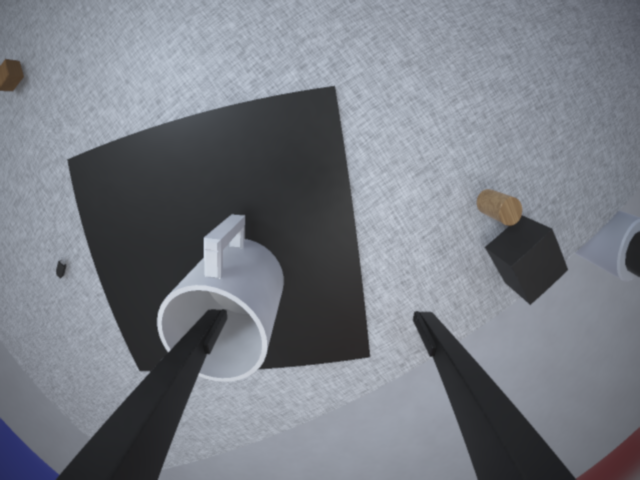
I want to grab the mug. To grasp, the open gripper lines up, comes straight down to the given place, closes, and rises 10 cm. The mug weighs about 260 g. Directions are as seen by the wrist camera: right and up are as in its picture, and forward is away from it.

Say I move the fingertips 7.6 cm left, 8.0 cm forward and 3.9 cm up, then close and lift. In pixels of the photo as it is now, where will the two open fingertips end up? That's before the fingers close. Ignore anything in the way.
(164, 235) and (276, 236)

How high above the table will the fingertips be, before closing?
6.3 cm

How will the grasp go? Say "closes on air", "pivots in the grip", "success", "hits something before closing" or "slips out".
success
